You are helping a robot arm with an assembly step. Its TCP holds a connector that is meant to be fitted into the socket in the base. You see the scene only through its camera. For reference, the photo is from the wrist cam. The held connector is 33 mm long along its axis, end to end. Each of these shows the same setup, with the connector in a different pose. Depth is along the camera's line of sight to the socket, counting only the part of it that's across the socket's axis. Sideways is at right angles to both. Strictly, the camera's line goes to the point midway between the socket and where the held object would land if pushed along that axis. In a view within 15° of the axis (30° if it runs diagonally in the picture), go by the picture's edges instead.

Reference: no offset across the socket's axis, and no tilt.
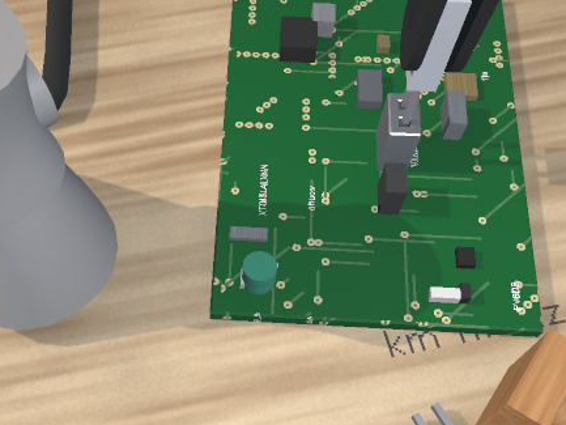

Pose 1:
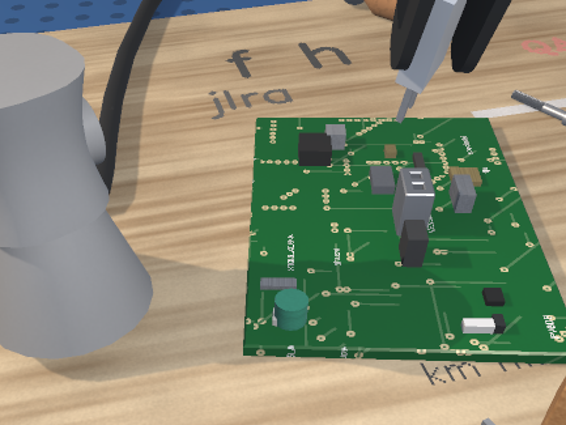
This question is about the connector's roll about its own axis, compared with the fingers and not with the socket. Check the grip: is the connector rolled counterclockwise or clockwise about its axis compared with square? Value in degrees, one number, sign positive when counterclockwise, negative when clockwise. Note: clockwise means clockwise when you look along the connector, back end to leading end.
-29
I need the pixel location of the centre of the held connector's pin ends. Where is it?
(404, 112)

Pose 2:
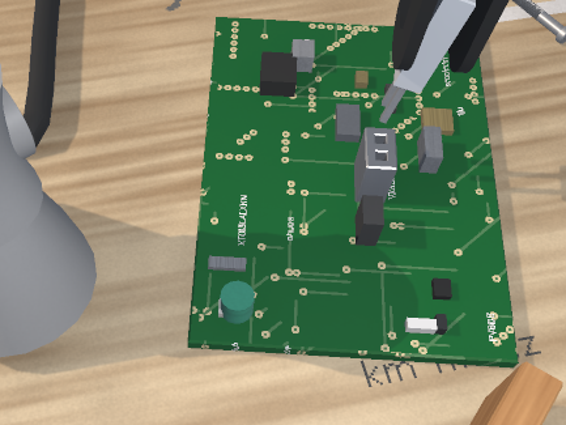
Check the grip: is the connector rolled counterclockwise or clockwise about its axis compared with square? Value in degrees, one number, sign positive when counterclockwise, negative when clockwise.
-7
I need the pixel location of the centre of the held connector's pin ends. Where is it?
(383, 112)

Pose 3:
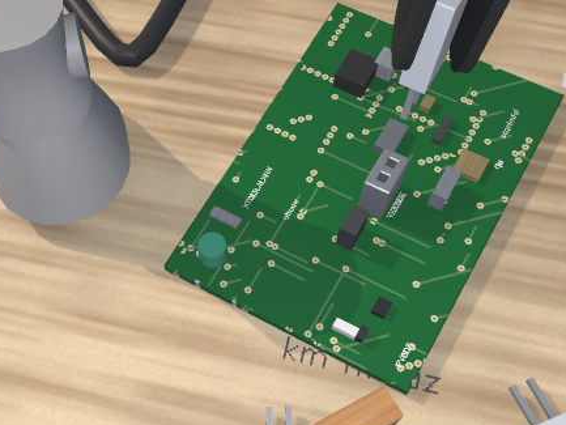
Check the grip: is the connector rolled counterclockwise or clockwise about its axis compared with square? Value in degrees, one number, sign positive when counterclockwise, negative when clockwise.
-27
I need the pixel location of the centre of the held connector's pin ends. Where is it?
(409, 108)

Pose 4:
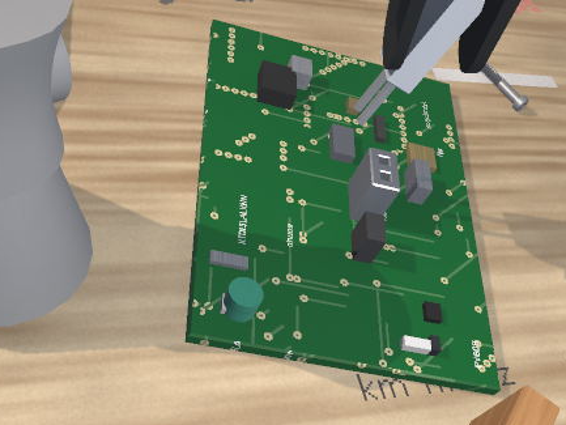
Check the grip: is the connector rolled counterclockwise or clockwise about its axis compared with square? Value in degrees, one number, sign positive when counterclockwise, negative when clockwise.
4
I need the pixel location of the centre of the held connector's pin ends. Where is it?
(358, 115)

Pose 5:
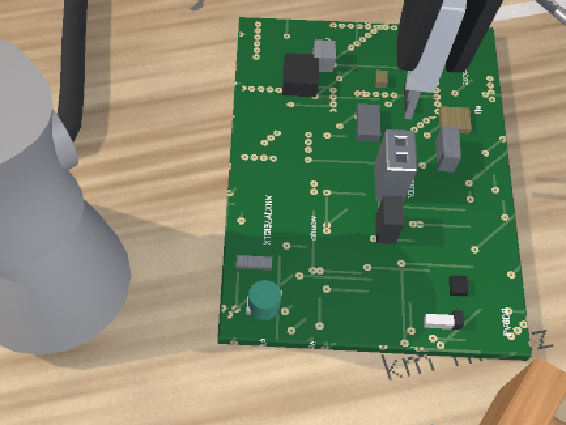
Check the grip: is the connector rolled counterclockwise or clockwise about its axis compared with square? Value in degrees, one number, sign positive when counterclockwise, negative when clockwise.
-7
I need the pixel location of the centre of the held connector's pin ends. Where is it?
(409, 107)

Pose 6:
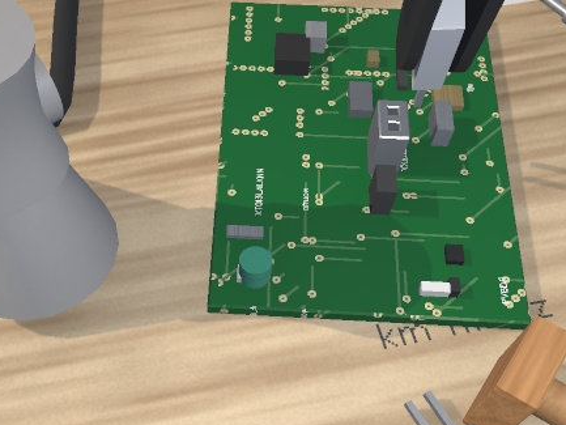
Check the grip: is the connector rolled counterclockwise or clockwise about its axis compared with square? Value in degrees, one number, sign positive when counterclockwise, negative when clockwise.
1
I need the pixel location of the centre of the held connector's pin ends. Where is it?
(417, 93)

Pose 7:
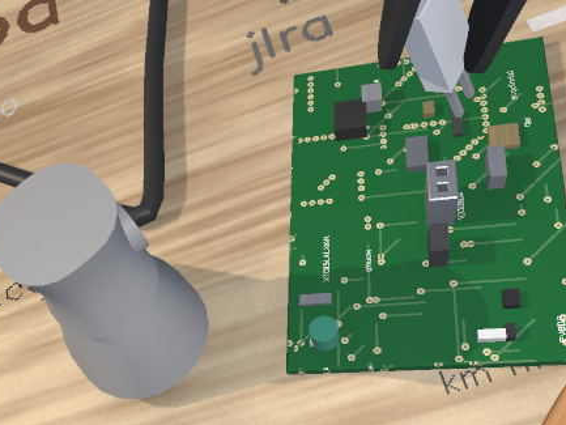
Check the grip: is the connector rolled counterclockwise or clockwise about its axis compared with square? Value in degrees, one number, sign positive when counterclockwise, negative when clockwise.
-31
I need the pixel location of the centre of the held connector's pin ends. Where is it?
(465, 104)
